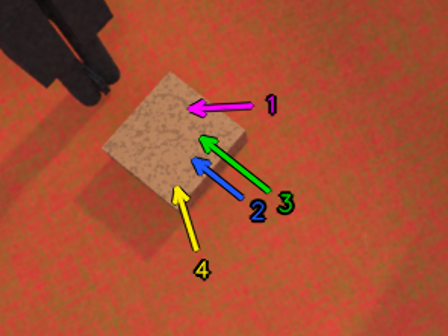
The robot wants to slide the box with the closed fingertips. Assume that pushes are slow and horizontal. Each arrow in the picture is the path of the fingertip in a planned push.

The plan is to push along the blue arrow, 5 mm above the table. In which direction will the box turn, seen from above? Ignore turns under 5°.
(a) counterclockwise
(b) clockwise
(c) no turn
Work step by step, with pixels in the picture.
The push goes from (241, 197) to (194, 160).
In the picture, it goes mostly left.
The center of mass is at (176, 144).
The push's line passes through the center of mass.
Pushing left, through the center of mass, slides it with almost no turn.
Answer: c
